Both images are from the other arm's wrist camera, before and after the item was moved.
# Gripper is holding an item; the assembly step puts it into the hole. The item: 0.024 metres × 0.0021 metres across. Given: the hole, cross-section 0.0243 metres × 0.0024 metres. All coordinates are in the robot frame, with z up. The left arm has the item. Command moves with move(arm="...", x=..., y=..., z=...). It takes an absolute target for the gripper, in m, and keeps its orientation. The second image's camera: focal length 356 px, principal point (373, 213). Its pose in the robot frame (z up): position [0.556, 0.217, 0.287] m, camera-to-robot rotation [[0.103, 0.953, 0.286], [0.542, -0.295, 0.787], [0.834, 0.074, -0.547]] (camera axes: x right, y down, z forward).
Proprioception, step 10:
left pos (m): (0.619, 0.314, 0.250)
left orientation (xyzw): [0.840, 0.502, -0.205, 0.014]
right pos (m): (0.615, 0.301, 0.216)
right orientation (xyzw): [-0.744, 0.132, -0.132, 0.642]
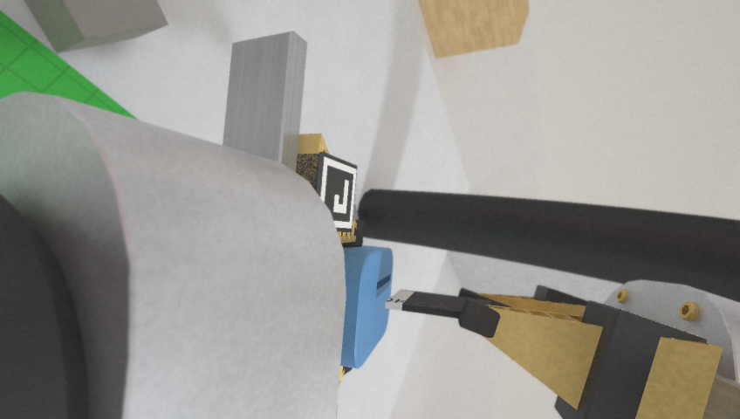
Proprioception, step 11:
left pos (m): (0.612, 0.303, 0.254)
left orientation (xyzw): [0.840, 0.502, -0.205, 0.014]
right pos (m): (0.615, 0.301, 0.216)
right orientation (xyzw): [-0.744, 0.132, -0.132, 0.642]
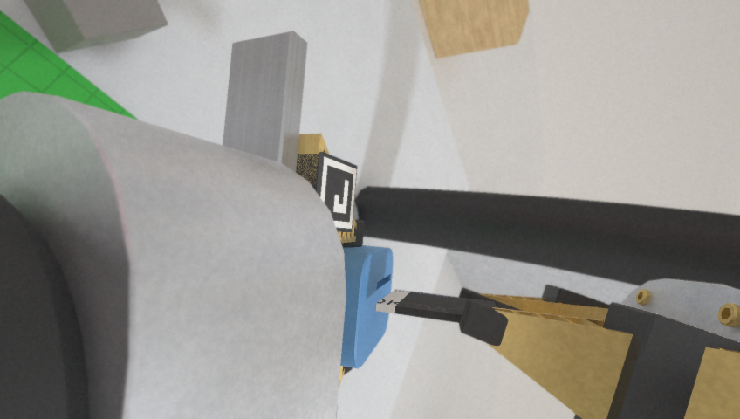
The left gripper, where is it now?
(0.612, 0.303, 0.254)
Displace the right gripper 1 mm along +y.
move(arm="right", x=0.615, y=0.302, z=0.216)
